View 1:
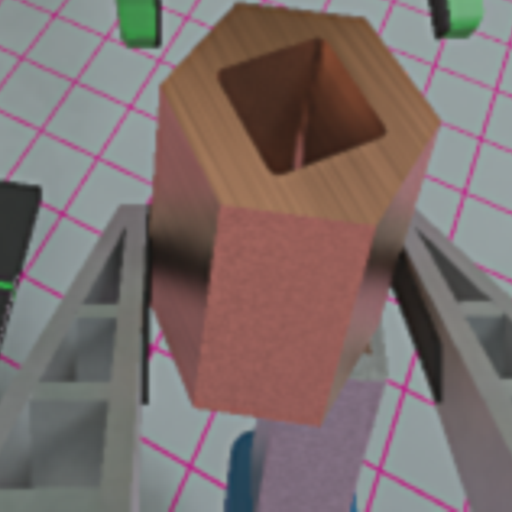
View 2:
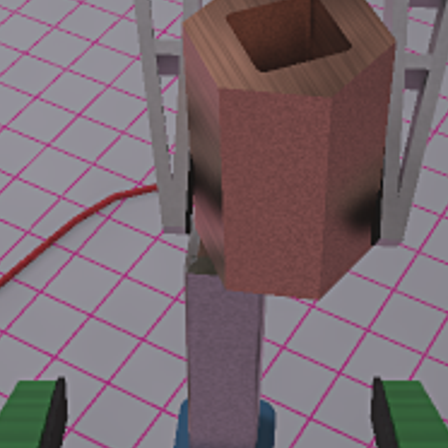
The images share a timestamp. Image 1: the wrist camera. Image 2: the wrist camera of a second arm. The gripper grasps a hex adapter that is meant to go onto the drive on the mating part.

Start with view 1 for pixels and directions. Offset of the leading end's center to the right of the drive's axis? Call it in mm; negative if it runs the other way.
-8
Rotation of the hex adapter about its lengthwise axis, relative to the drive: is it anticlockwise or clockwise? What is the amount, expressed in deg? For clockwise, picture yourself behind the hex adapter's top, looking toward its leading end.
anticlockwise, 26°
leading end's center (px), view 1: (260, 309)
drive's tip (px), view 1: (332, 314)
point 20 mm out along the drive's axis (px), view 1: (351, 221)
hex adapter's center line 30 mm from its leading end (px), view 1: (289, 157)
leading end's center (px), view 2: (283, 237)
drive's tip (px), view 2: (228, 238)
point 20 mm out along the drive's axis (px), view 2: (229, 141)
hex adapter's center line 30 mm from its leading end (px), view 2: (286, 86)
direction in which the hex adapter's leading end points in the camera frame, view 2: [0.03, 0.62, 0.78]
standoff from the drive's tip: 1 mm
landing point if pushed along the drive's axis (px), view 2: (283, 241)
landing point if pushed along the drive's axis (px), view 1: (260, 312)
